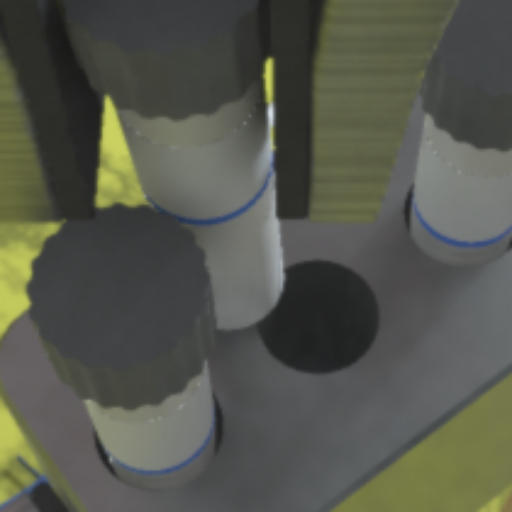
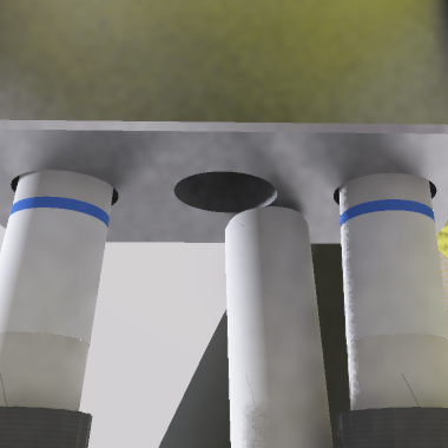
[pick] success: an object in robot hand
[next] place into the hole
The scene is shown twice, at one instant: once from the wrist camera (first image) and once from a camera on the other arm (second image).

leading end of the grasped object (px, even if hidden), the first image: x=229, y=281
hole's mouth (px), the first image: x=317, y=315
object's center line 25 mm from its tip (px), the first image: x=208, y=180
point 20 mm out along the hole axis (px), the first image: x=320, y=222
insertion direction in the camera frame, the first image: [0.00, 0.48, 0.87]
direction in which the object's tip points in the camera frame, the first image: [0.03, 0.40, 0.92]
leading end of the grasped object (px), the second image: x=266, y=223
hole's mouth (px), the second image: x=225, y=193
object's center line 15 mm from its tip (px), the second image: x=274, y=341
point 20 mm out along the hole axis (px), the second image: x=216, y=371
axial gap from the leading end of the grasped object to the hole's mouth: 0.6 mm
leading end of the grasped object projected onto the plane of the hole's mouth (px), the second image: x=266, y=218
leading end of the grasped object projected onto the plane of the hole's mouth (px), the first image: x=230, y=283
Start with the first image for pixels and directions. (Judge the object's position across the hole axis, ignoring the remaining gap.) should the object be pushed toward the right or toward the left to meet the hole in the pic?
toward the right
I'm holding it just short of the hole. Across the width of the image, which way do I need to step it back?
To the right.
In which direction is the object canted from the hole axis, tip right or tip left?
right
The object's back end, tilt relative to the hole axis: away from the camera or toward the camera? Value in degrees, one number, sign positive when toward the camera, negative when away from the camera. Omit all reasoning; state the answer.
6
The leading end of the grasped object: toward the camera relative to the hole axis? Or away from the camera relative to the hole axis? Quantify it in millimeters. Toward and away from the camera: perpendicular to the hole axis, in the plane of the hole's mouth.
3.9 mm away
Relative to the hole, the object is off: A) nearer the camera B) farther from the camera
B
